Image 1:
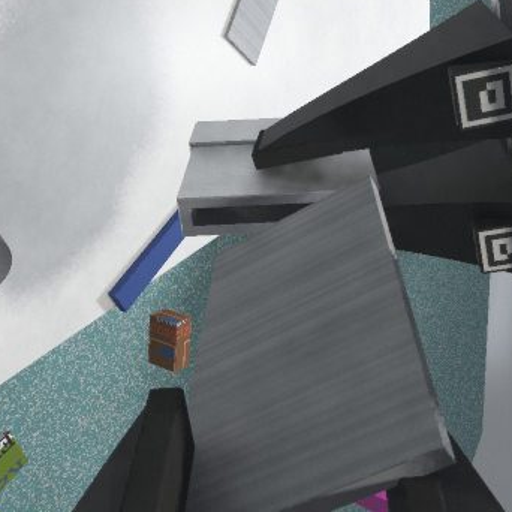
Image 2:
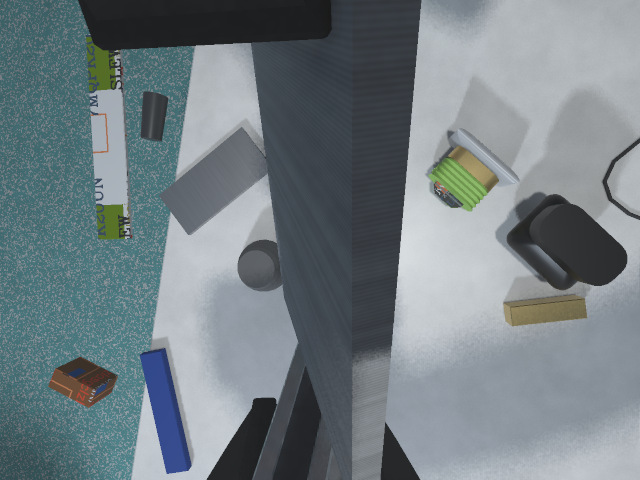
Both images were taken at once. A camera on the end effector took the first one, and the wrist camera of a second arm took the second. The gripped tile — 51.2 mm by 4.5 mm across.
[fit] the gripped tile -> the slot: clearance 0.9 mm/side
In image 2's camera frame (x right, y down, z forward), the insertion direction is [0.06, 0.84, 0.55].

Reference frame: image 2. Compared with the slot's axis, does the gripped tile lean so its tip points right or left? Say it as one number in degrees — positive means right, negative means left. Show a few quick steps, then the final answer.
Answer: Tip at [319, 373]
50 mm back along its center line: [302, 141]
If it were straight, that would be at [296, 142]
The difference has a component of 5.9 px right
At about 7.22 px/mm, that's 5.9 / 7.22 = 0.8 mm
Its tail end leans asin(0.8 / 50) = 1° that way, so its tip points left
Final answer: -1
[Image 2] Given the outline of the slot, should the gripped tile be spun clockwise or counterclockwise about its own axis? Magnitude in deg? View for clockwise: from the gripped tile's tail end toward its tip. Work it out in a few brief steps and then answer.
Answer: Across its tip, its midline runs from [309, 376] to [329, 370]
Matched to the slot, that would run from [309, 371] to [329, 374]
So it's rolled about 28° counterclockwise
Final answer: 28° clockwise
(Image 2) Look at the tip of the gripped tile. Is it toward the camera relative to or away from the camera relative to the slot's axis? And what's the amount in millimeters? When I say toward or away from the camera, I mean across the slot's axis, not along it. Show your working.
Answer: Image 2: tip at [319, 373], slot at [315, 376]
Image 1: tip at [294, 220], slot at [279, 213]
Let g be the gap along the axis, d the offset away from image 2's camera, and s the offset to the right in image 2
s ≈ 0.9 mm
In image 2 it looks 0.5 mm out along the axis: 0.6 g + 0.8 d - 0.01 s = 0.5
In image 1 it looks 4.3 mm across the axis (right is positive): -0.93 d - 0.37 s = 4.3
Solving: g = 7.5 mm, d = -5.0 mm
Final answer: 5.0 mm toward
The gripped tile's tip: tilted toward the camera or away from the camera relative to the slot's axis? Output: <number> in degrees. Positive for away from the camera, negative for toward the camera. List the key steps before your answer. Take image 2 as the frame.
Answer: If it were straight, the gripped tile would be seen about 37° from end-on
It's seen about 37° from end-on
Its tail end leans 37 - 37 = 0°
Final answer: 0
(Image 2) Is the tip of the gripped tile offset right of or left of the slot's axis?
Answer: right
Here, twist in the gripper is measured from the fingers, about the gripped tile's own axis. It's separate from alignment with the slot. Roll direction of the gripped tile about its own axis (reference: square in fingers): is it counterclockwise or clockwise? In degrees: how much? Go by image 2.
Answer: 28° counterclockwise
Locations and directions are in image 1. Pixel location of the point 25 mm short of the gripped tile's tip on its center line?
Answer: [295, 275]
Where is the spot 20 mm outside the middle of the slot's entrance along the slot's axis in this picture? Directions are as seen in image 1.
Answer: [278, 254]
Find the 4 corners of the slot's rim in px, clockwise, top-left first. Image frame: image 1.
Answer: [190, 209], [367, 200], [367, 218], [193, 226]
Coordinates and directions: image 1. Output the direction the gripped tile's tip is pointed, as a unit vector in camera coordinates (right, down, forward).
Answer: [-0.02, -0.44, 0.90]
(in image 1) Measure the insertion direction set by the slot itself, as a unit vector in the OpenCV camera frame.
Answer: [-0.03, -0.45, 0.89]
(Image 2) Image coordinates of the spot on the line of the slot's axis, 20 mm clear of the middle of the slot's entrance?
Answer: [309, 313]
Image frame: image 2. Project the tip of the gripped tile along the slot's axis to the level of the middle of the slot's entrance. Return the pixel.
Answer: [321, 394]
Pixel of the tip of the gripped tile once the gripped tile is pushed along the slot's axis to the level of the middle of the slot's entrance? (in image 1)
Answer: [294, 206]
